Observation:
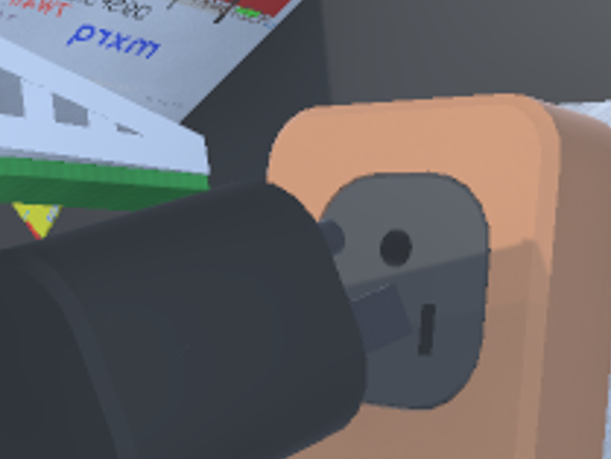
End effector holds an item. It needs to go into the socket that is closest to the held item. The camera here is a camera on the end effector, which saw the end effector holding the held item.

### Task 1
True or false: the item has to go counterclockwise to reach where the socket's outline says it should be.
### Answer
False.
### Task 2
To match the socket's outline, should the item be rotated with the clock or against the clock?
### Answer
with
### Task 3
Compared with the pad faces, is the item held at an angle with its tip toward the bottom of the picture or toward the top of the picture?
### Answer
Up
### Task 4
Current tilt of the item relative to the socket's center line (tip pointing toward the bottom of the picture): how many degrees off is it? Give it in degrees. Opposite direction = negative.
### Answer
-18
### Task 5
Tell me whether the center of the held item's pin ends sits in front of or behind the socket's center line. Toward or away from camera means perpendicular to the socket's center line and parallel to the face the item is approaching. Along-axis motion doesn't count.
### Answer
In front
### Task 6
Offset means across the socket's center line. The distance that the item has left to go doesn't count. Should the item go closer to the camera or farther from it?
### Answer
Farther
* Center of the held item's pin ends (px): [348, 281]
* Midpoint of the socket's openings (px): [392, 290]
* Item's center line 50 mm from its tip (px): [33, 406]
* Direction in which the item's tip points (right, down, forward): [0.71, -0.27, 0.65]
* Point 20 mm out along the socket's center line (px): [298, 280]
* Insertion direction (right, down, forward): [0.73, 0.04, 0.68]
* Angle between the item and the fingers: 17°
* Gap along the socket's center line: 21 mm
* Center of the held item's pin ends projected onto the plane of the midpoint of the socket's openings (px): [447, 291]
